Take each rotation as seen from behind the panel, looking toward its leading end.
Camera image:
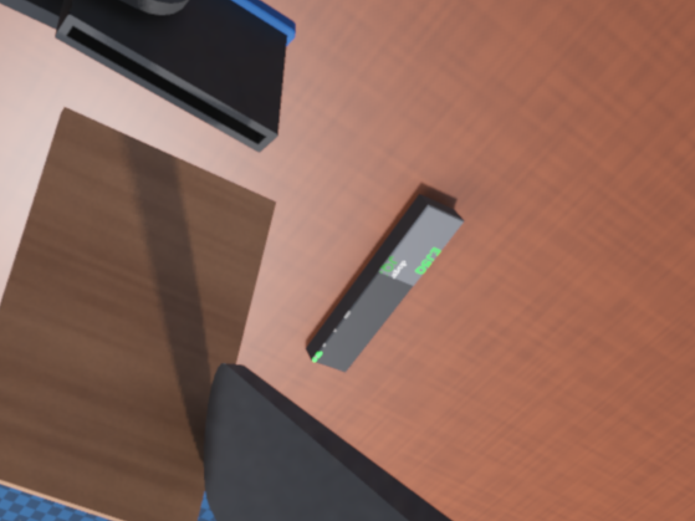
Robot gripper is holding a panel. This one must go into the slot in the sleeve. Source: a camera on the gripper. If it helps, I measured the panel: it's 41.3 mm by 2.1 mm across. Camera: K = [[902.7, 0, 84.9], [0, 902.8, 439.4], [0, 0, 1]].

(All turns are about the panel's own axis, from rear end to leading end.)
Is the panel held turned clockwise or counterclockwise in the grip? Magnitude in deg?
clockwise, 15°

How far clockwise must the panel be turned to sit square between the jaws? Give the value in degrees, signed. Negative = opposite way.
-15
